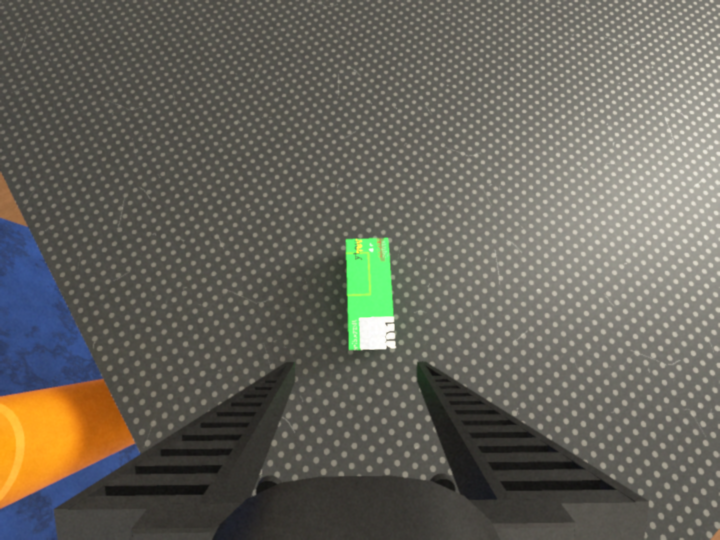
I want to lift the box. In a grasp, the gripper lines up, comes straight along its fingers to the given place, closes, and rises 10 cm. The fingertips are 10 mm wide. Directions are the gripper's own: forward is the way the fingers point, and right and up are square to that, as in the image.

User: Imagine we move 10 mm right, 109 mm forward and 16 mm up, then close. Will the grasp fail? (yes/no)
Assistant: no
